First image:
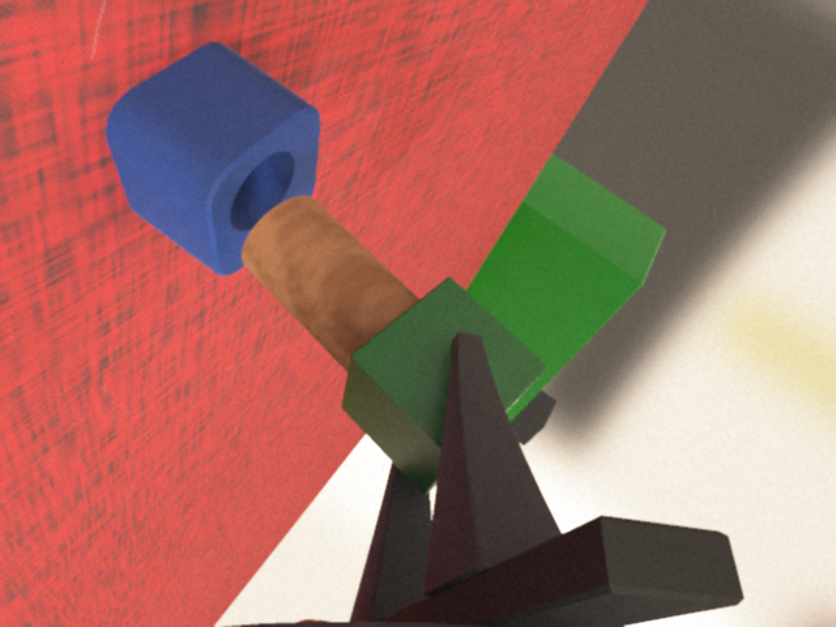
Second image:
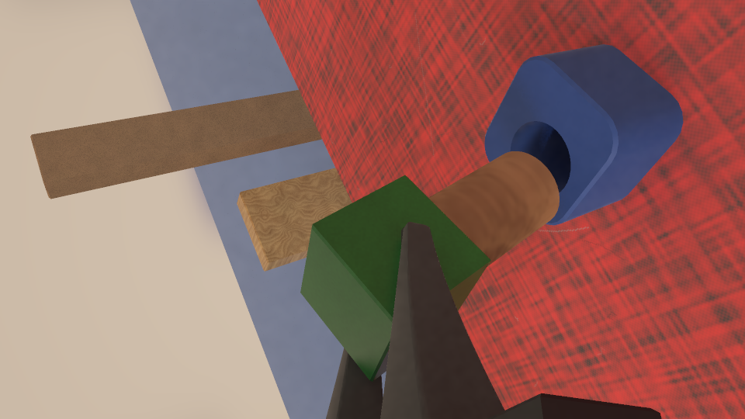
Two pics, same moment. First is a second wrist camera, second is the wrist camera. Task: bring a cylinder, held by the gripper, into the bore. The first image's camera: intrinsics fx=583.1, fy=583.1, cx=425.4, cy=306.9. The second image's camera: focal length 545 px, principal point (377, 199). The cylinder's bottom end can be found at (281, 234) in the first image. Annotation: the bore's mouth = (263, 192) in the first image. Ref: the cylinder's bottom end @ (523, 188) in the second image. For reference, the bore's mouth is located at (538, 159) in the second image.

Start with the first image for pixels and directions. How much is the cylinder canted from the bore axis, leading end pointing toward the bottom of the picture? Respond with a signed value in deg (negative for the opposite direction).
-8
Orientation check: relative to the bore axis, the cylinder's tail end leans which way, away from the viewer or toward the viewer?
Toward
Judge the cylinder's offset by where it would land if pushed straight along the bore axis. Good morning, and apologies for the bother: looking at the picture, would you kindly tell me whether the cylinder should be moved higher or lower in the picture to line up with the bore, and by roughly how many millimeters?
Higher, by 5.5 mm
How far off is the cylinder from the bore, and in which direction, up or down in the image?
5.5 mm down
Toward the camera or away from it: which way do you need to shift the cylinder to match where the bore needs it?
Away
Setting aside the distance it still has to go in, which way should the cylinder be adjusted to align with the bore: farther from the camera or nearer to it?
Farther
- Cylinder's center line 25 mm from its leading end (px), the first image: (354, 306)
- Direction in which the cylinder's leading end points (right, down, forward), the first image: [-0.70, -0.67, 0.23]
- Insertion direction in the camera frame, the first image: [-0.81, -0.58, 0.10]
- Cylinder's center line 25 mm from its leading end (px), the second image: (463, 227)
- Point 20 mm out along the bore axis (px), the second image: (487, 175)
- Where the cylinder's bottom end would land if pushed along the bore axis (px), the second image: (552, 179)
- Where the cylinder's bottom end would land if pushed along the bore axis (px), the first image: (243, 206)
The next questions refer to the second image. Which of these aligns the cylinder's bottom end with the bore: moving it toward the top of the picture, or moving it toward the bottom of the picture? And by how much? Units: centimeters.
0.65 cm up
